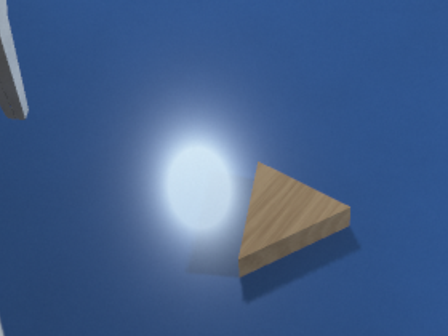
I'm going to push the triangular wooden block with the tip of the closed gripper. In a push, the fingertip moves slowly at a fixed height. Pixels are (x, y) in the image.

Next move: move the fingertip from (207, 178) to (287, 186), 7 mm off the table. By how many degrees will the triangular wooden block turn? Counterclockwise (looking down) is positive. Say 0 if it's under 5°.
-29
